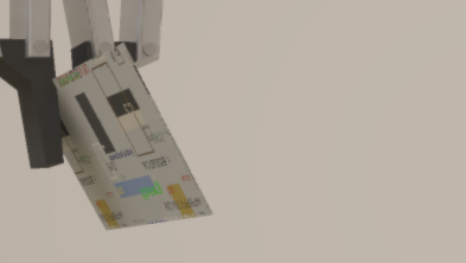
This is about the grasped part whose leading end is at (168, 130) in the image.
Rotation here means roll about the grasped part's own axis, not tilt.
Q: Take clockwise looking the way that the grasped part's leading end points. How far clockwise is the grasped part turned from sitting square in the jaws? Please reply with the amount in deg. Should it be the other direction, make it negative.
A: 23.5
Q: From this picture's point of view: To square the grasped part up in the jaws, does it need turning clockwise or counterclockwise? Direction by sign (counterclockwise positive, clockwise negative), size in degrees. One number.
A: -23.5
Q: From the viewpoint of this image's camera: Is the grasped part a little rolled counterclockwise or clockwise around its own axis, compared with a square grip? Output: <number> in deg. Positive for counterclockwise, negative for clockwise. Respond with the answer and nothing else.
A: 23.5
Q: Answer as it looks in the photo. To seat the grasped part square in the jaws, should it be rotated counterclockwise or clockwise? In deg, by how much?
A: clockwise, 23.5°
